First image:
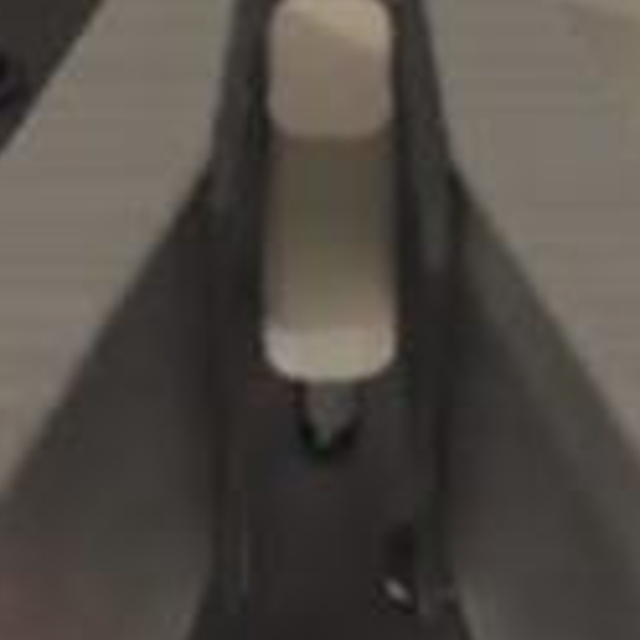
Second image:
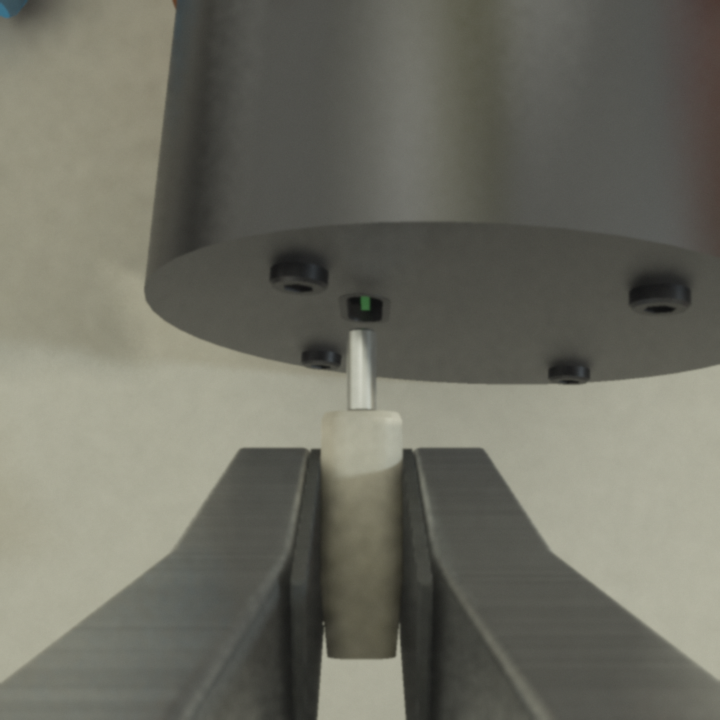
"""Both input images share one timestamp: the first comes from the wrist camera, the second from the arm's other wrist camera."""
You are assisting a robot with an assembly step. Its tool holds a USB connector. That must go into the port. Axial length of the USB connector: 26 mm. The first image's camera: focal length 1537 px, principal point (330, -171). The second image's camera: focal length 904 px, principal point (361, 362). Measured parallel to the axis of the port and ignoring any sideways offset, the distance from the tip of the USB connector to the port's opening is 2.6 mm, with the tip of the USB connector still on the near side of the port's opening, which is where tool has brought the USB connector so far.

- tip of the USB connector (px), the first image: (330, 363)
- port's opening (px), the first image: (325, 384)
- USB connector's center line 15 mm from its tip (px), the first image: (330, 206)
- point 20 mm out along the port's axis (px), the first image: (350, 175)
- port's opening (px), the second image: (364, 309)
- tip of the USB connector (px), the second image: (361, 338)
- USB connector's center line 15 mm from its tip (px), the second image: (361, 513)
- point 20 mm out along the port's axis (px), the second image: (349, 542)
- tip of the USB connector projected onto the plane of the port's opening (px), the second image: (363, 308)
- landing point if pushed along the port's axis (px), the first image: (327, 387)
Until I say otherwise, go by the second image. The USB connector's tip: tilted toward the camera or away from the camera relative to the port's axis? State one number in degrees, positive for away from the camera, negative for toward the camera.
+0.1
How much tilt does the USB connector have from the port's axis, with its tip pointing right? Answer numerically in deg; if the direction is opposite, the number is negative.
-3.6
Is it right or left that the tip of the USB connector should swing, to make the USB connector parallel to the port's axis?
right
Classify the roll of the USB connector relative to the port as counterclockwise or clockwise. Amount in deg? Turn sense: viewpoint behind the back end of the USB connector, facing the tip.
clockwise, 0.5°
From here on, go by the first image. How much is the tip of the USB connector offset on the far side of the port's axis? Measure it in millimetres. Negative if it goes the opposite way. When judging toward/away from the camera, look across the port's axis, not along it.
0
